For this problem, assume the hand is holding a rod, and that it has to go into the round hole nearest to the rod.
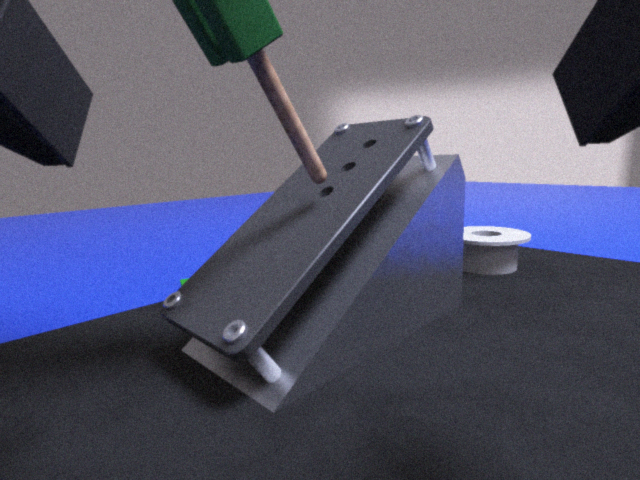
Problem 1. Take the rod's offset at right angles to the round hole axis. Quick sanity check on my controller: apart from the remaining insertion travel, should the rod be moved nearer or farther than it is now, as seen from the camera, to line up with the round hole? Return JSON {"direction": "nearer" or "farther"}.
{"direction": "farther"}
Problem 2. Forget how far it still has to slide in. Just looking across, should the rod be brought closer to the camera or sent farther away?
farther away
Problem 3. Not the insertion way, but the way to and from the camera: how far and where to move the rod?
3.6 mm farther from the camera
